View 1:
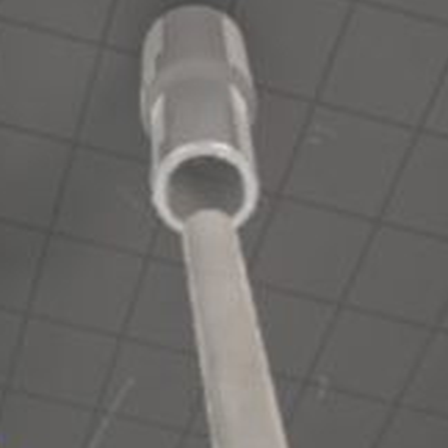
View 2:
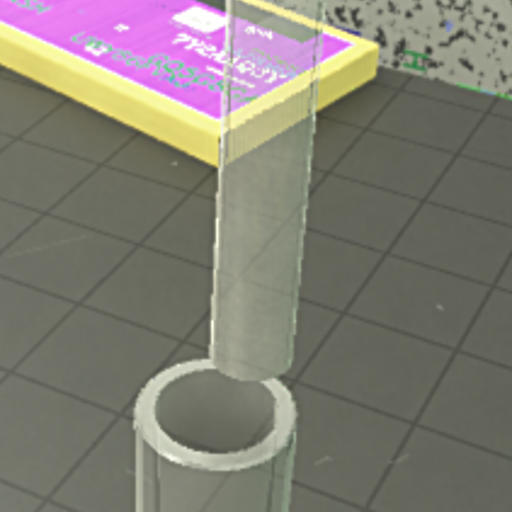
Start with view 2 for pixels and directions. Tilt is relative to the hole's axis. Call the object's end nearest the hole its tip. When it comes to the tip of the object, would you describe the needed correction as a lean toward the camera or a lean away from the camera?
Away

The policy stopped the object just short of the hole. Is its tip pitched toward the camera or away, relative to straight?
Its tip is pitched toward the camera.

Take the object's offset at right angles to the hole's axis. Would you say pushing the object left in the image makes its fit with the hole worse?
No

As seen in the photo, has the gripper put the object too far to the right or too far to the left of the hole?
It has put it too far to the right.
